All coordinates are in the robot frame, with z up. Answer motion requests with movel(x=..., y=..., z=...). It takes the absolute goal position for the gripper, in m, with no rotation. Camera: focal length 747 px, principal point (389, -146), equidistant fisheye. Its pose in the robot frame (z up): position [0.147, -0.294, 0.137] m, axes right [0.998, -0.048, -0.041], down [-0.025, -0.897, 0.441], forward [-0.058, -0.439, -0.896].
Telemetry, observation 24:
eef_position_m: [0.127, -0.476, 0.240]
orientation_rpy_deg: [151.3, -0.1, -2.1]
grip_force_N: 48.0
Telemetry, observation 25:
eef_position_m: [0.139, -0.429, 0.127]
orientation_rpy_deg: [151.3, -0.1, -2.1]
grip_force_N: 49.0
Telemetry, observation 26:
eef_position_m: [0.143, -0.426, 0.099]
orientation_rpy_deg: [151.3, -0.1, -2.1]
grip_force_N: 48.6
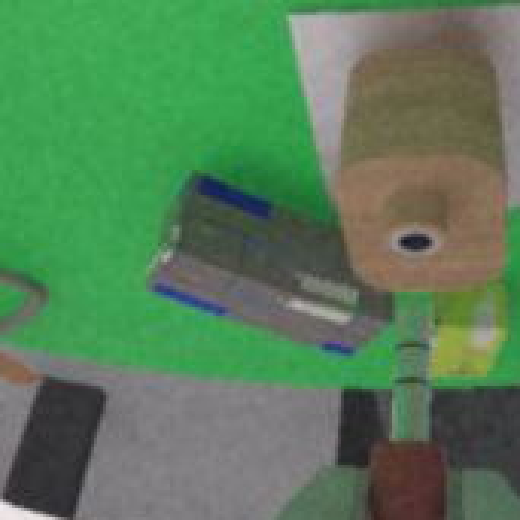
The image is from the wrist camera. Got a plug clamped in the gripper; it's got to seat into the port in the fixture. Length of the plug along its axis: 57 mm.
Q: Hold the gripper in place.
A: movel(x=0.143, y=-0.426, z=0.099)
